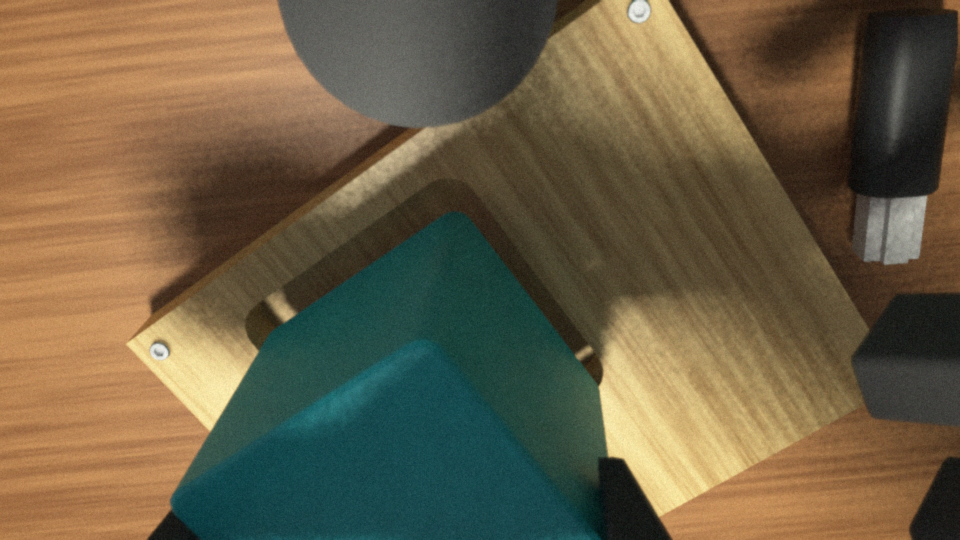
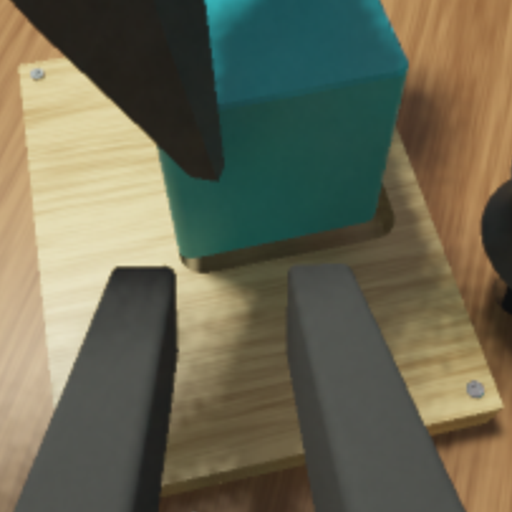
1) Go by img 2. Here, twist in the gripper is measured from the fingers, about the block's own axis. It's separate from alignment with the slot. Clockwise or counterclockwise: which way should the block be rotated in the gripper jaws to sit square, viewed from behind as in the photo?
Clockwise
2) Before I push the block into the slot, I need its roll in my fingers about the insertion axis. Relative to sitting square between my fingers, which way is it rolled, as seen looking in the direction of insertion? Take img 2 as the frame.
Counterclockwise
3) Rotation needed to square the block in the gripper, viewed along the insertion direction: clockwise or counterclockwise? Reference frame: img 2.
Clockwise
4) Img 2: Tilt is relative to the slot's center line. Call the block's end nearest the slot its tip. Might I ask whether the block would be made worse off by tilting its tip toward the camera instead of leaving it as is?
Yes
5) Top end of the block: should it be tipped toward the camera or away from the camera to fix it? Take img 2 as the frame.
toward
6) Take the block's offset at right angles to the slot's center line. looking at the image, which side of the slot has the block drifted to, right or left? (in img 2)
left
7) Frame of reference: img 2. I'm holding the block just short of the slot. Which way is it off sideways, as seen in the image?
Left.
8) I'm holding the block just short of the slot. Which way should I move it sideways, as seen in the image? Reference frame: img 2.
Right.
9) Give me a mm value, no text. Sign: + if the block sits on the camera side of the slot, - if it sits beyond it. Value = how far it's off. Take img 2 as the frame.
1
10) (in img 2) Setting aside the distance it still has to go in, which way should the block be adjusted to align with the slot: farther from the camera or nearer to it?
Farther
